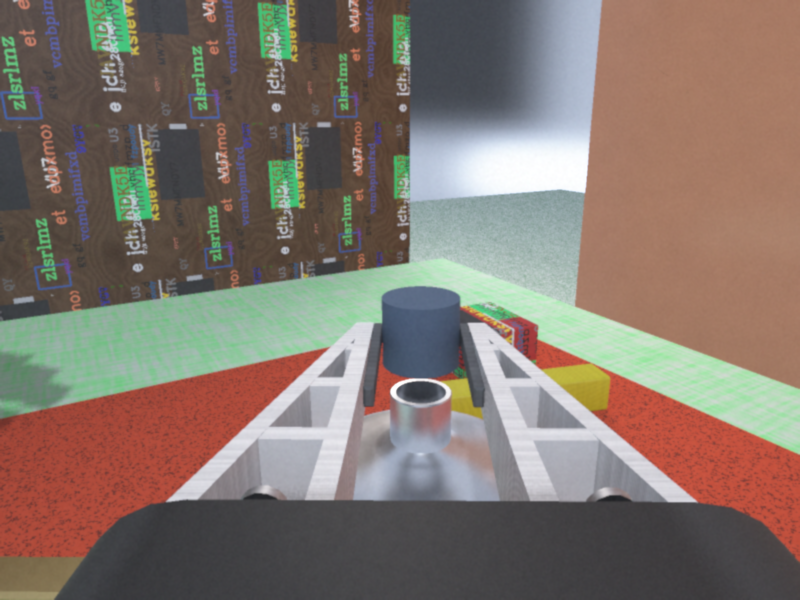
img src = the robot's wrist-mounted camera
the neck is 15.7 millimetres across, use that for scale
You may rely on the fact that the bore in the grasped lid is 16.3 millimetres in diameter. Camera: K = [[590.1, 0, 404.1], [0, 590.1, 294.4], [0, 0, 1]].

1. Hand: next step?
It's lined up and straight, so slide it straight on.
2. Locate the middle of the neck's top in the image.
(420, 391)
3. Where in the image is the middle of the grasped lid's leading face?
(420, 363)
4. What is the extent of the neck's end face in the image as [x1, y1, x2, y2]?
[389, 378, 451, 406]
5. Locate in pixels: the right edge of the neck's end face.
(451, 391)
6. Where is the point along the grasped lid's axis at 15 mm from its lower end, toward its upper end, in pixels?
(420, 305)
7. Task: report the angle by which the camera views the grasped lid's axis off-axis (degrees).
66°
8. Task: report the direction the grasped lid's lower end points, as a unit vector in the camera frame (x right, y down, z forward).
[0.00, 0.96, 0.30]
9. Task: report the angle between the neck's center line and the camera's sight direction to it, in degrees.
64°
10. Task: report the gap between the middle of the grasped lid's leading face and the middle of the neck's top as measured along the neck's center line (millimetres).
7.8 mm
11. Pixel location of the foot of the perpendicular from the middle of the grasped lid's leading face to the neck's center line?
(421, 363)
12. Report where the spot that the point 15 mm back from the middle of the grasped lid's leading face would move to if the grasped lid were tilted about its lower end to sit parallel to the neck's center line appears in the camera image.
(421, 305)
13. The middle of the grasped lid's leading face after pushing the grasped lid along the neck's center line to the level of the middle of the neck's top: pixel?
(420, 391)
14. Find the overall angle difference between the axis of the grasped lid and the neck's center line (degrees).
0°
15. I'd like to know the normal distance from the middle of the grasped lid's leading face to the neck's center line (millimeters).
0.1 mm
